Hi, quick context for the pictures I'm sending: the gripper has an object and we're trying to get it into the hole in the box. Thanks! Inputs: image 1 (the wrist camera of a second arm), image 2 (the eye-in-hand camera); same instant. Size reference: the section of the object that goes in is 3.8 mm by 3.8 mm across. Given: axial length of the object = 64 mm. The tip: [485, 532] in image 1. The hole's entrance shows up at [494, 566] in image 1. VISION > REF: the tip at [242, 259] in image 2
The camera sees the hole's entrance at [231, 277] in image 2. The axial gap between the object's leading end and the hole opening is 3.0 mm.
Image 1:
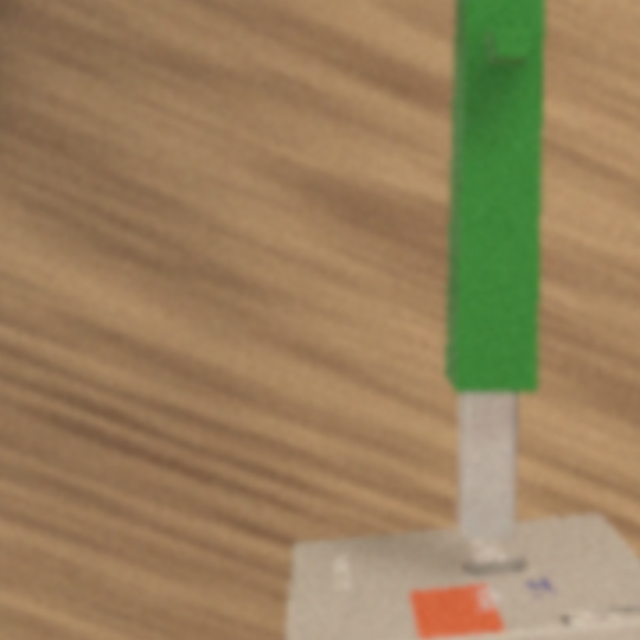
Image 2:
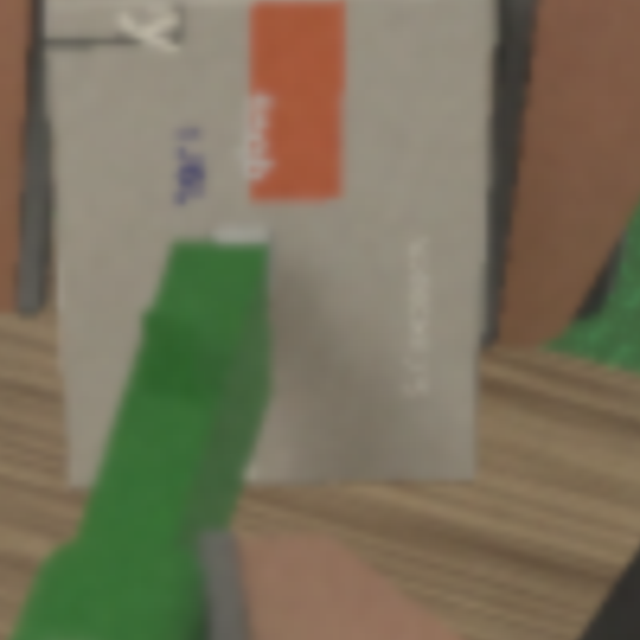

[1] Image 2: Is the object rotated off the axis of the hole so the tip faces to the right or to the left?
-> Right

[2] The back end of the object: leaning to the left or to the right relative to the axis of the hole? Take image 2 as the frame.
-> Left

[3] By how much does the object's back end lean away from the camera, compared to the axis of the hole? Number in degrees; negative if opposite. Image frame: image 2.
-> 0.3

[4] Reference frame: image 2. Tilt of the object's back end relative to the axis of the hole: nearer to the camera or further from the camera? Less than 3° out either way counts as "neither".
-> neither

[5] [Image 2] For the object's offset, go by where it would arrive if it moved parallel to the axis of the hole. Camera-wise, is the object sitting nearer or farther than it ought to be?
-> nearer

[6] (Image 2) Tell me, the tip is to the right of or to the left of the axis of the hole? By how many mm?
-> 0.6 mm right
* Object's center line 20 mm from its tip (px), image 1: [493, 224]
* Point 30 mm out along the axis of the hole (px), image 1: [462, 106]
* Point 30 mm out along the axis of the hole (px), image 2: [221, 487]
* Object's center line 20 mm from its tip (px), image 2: [199, 392]
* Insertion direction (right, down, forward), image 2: [0.09, -0.53, 0.84]
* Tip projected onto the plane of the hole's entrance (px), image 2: [243, 241]
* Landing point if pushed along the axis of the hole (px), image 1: [488, 574]

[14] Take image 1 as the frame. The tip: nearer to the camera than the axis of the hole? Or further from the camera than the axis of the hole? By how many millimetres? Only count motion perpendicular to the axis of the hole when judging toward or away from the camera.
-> 2.2 mm nearer

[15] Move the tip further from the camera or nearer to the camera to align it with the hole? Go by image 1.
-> Further

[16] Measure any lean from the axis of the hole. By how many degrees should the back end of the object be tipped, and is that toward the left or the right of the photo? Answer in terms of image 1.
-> 5.5°, toward the left.

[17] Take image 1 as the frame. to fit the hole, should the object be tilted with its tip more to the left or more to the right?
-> right
